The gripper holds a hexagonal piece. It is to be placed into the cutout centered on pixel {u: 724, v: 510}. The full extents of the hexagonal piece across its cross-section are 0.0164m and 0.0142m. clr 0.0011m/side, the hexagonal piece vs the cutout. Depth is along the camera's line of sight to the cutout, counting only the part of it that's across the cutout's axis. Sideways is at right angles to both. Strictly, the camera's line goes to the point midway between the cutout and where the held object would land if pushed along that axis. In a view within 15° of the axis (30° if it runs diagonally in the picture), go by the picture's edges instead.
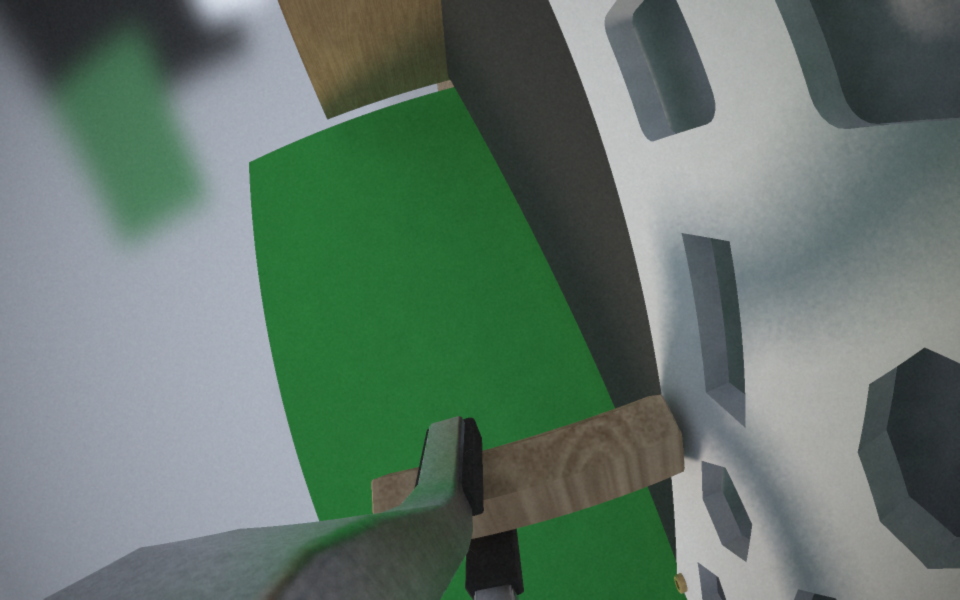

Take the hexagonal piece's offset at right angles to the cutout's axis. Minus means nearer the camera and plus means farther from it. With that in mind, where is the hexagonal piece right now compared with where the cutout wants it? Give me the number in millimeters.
+7 mm
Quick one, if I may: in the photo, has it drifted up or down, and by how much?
Up, 17 mm
